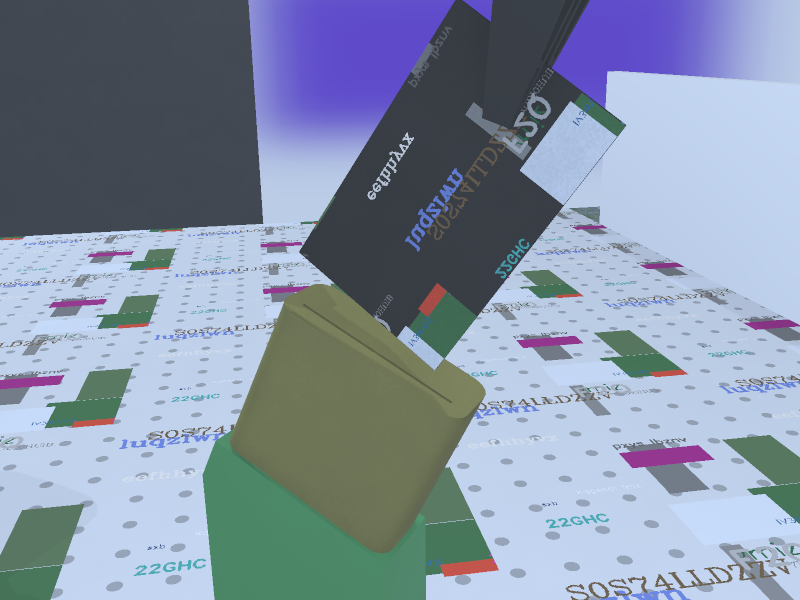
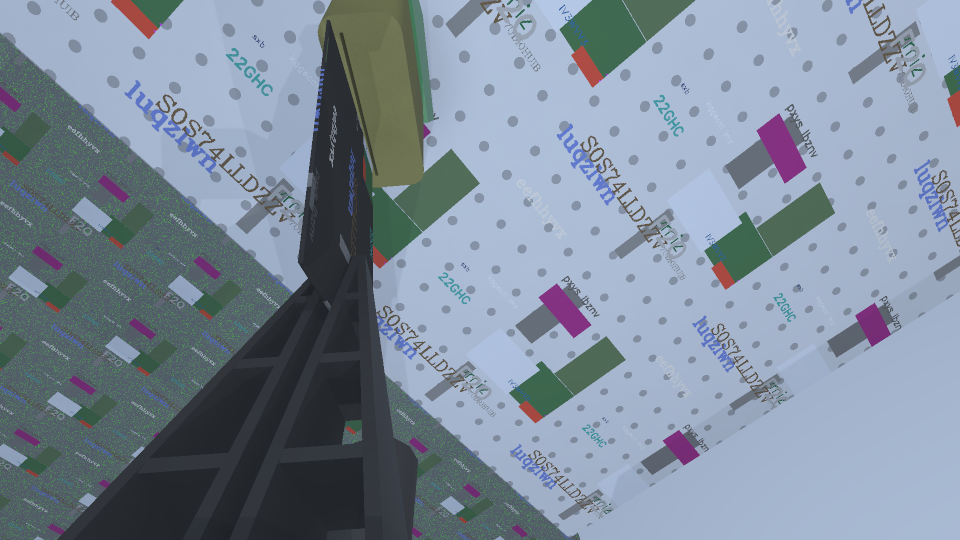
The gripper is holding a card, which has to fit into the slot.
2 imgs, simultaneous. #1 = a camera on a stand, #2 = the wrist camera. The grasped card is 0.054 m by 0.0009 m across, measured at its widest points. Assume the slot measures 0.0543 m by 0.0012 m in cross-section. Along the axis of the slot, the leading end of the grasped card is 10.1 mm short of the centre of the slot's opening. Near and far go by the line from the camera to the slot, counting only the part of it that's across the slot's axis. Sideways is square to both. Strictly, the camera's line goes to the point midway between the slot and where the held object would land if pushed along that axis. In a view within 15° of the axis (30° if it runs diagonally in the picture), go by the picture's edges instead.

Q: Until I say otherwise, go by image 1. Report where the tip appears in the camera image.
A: (365, 310)
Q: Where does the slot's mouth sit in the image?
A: (375, 352)
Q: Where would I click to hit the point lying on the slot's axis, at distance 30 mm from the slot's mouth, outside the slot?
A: (414, 268)
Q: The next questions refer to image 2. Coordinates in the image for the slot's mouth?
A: (361, 113)
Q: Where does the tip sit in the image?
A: (353, 104)
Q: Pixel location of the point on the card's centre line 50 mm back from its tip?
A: (349, 213)
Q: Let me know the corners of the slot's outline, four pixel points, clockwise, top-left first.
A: (340, 36), (343, 36), (377, 173), (375, 173)
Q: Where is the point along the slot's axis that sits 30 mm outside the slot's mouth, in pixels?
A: (352, 157)
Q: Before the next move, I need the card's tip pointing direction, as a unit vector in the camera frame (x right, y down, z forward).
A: [-0.15, -0.82, 0.56]
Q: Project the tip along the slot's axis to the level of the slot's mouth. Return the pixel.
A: (356, 91)
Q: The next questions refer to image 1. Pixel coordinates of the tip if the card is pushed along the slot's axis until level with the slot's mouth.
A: (353, 337)
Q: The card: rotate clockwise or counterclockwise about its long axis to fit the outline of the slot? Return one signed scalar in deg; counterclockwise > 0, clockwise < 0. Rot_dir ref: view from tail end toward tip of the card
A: 0
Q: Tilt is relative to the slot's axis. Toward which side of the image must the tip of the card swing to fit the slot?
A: Right
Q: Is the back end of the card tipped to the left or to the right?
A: right
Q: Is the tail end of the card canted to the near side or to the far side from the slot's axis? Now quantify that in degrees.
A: 0°
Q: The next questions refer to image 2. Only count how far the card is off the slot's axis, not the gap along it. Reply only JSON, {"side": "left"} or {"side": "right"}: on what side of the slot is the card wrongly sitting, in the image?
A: {"side": "left"}
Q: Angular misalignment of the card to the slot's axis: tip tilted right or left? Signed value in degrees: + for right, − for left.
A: -6
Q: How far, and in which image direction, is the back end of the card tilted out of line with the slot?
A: 6° to the right
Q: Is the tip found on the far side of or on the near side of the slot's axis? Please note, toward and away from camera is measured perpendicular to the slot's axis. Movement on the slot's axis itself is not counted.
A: near side
